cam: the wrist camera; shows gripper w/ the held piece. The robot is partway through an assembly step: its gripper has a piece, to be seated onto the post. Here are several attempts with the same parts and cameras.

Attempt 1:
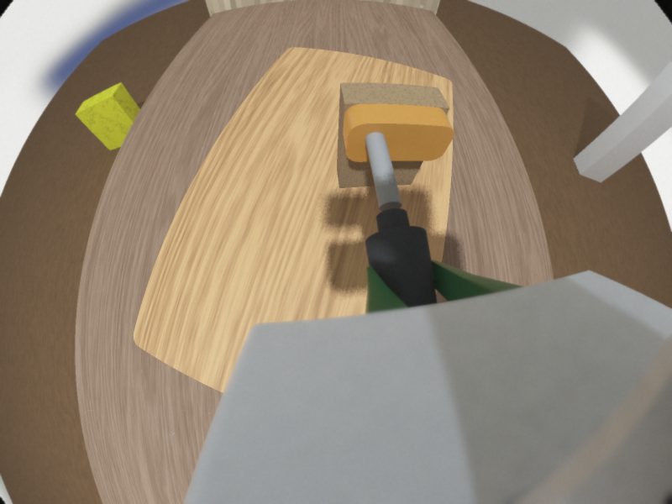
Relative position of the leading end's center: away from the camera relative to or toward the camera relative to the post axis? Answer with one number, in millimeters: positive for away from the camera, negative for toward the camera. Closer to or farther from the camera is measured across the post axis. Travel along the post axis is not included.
-3

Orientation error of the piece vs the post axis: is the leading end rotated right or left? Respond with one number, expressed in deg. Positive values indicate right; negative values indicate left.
0

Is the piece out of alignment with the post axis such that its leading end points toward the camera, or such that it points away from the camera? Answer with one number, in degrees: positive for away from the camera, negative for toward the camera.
0
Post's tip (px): (390, 207)
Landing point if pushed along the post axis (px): (389, 205)

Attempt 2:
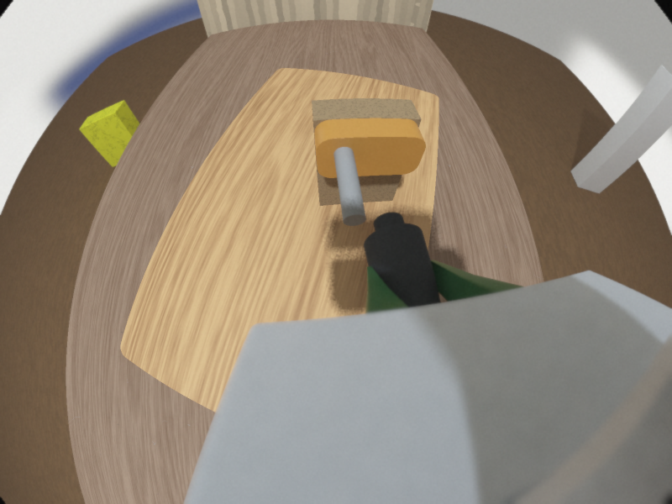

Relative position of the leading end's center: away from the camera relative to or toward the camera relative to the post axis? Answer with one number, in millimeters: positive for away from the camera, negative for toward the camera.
5

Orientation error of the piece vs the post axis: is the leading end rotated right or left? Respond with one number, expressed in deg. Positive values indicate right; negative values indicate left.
-2

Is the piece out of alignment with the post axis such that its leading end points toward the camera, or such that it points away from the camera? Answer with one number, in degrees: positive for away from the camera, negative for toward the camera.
7
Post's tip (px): (354, 220)
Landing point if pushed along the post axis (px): (387, 218)

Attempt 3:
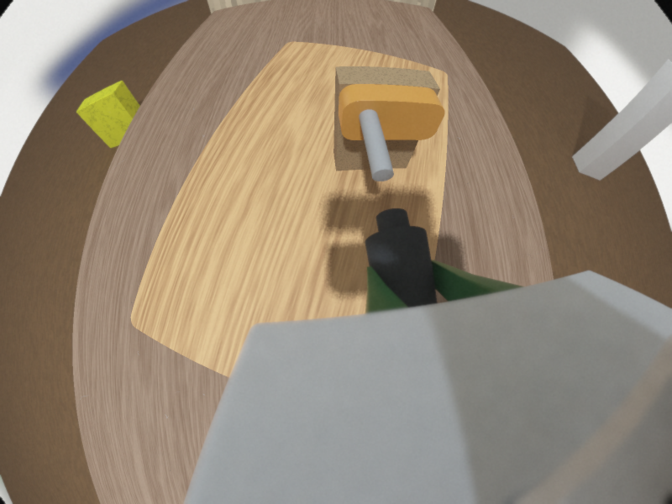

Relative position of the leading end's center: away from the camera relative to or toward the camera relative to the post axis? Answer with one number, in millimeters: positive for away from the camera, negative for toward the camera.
0

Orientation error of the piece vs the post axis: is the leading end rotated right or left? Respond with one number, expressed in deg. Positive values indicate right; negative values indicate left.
0

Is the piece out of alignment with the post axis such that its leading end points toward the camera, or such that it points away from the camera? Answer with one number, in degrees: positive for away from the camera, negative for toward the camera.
0
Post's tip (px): (383, 175)
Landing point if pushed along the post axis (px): (383, 175)

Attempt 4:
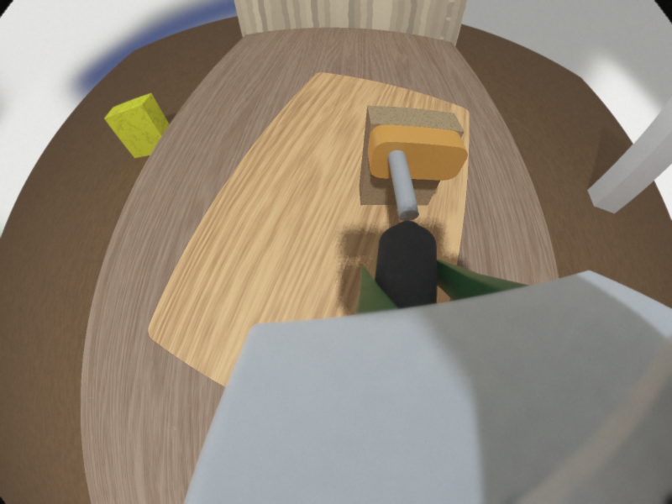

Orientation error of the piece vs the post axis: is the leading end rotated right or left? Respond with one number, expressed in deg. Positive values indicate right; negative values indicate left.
7

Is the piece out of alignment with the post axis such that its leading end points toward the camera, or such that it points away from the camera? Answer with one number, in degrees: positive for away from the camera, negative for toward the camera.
25
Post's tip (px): (408, 215)
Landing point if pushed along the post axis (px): (405, 215)

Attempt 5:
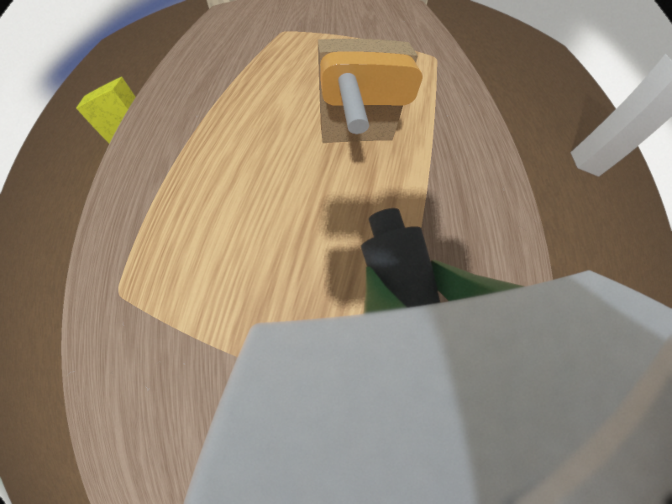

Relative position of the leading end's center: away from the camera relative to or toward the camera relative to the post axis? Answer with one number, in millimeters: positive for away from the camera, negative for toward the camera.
10

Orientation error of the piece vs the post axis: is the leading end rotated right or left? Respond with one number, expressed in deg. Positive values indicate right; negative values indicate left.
-7

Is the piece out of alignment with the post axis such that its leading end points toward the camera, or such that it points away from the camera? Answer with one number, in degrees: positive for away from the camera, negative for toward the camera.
-6
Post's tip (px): (358, 126)
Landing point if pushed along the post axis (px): (367, 135)

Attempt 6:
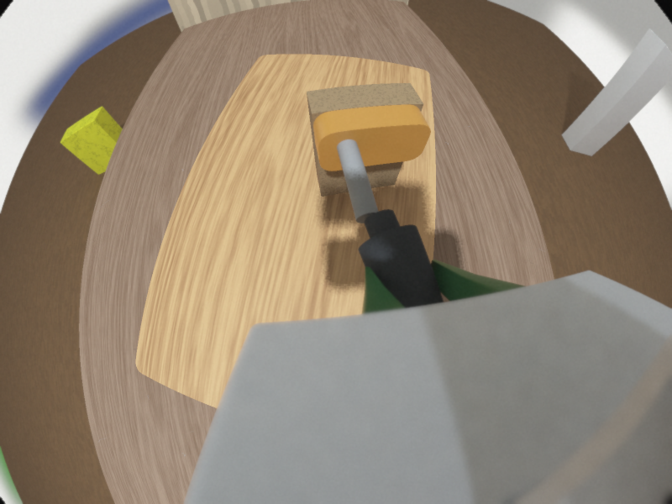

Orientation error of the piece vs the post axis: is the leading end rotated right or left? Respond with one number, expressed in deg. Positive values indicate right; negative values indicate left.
-6
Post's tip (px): (367, 218)
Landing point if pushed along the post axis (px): (378, 215)

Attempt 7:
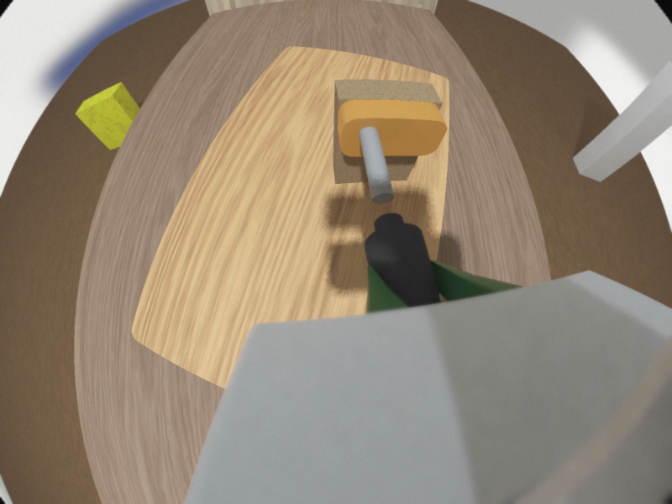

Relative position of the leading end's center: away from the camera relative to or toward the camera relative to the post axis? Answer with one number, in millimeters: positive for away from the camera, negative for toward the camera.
5

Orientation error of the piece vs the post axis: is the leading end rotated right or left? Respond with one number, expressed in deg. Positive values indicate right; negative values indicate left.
-4

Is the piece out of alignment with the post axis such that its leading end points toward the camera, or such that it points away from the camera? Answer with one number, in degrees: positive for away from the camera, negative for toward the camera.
14
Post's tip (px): (383, 198)
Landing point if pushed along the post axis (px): (384, 202)
